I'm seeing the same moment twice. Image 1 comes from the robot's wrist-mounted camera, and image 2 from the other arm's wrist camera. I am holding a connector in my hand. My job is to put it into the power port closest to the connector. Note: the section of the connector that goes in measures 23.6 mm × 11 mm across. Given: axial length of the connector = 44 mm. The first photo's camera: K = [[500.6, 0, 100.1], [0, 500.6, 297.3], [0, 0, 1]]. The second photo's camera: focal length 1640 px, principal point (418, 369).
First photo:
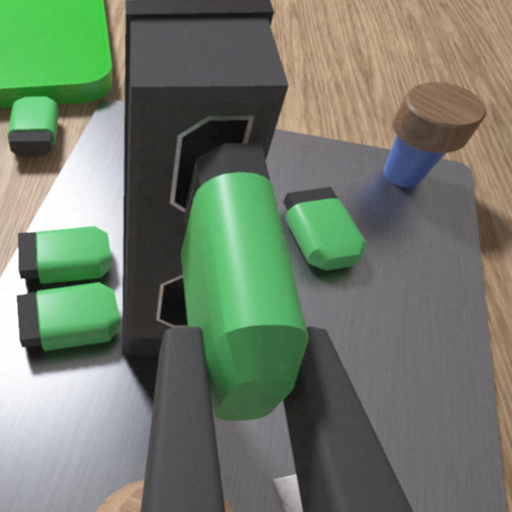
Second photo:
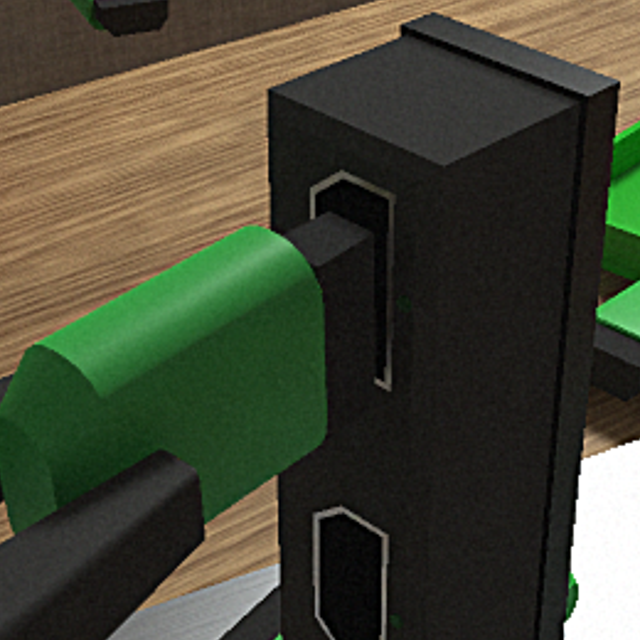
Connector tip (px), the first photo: (217, 188)
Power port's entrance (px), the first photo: (206, 171)
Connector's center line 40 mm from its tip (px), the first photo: (247, 379)
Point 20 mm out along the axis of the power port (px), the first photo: (216, 248)
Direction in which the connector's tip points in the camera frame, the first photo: [0.00, -0.86, 0.51]
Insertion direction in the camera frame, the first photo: [0.03, -0.82, 0.57]
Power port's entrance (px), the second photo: (351, 275)
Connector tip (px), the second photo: (340, 302)
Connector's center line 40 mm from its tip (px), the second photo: (59, 478)
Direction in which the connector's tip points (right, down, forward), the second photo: [0.66, -0.46, 0.60]
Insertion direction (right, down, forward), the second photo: [0.68, -0.39, 0.62]
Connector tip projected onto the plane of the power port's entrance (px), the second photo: (362, 291)
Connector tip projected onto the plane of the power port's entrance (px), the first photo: (215, 176)
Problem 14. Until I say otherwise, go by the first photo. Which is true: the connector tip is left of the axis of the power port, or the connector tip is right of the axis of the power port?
Right
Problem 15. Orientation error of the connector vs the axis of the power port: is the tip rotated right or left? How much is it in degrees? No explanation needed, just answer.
Left, 1°
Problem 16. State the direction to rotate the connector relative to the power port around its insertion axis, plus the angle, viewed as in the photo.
counterclockwise, 2°
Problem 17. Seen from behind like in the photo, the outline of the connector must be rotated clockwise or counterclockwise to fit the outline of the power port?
counterclockwise
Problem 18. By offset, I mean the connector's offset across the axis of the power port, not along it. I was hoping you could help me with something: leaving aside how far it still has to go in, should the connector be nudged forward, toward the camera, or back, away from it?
forward
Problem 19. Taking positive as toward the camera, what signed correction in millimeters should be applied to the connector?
+1.7 mm
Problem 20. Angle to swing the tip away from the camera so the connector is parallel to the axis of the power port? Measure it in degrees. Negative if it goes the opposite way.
+4
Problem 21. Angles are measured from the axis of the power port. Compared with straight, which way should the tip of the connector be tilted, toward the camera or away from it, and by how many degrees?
Away from the camera, 4°
